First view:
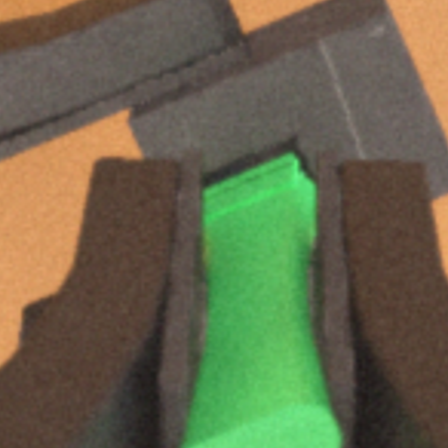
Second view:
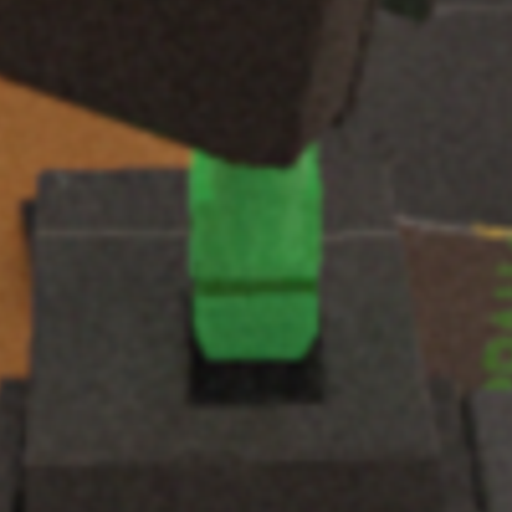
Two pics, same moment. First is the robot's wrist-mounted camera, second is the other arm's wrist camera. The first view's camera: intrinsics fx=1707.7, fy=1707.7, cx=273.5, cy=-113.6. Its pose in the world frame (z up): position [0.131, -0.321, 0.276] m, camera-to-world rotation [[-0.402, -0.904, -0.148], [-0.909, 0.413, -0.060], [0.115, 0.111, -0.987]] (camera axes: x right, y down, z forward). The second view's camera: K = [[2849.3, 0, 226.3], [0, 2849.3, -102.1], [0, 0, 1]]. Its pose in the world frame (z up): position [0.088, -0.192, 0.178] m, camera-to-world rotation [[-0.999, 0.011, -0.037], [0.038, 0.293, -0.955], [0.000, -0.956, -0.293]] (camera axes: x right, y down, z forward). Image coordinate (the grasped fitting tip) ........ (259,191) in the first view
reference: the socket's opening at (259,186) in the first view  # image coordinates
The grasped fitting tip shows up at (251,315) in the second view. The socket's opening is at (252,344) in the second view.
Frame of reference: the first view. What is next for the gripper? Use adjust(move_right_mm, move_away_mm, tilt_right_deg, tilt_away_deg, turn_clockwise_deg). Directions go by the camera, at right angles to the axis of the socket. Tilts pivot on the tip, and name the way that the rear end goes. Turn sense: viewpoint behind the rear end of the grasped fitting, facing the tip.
adjust(0.0, 0.1, 0, -1, 0)

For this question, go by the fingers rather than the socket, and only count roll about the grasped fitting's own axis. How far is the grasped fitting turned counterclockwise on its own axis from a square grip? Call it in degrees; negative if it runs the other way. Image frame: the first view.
+24

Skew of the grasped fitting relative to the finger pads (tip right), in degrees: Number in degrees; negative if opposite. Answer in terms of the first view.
0
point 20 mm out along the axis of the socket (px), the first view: (258,264)
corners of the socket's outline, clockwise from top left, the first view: (199,177), (293,137), (319,195), (225,234)
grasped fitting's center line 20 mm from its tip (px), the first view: (258,273)
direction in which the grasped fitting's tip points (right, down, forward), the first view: [0.00, -0.17, 0.99]
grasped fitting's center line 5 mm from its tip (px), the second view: (252,226)
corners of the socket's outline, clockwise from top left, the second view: (185,291), (310,288), (323,400), (190,403)
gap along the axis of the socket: 2 mm
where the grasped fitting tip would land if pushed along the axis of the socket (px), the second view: (250,344)
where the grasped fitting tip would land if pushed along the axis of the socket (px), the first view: (259,185)
